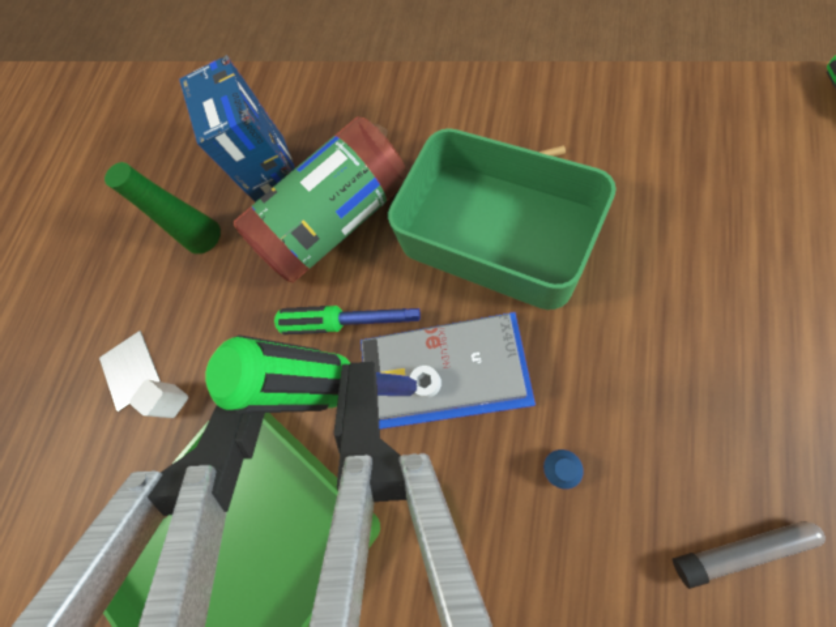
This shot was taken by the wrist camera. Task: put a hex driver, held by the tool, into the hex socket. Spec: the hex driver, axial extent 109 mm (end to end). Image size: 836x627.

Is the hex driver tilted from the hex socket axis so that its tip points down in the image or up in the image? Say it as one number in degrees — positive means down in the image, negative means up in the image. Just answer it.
-5

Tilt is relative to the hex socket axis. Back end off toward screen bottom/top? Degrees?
Toward screen bottom, 5°

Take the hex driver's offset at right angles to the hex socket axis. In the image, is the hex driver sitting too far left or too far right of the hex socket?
Right

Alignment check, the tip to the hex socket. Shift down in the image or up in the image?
up

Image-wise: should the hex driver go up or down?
Up

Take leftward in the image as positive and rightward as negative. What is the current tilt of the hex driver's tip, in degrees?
-15°

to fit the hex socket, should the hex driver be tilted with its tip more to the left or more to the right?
left

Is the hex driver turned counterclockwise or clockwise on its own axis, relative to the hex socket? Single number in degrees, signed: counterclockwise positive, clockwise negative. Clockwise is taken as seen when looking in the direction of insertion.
-4

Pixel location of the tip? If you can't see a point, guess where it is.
(409, 386)

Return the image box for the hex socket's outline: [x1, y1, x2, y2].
[416, 372, 431, 388]

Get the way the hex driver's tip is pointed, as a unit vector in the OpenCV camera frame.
[0.43, 0.19, 0.88]

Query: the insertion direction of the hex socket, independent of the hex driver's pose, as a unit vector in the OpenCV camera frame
[0.18, 0.30, 0.94]

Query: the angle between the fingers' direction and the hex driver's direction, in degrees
57

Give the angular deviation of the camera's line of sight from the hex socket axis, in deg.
13

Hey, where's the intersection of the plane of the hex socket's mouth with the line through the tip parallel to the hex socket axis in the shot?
(427, 399)

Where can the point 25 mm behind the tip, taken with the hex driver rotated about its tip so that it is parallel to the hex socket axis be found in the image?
(398, 378)
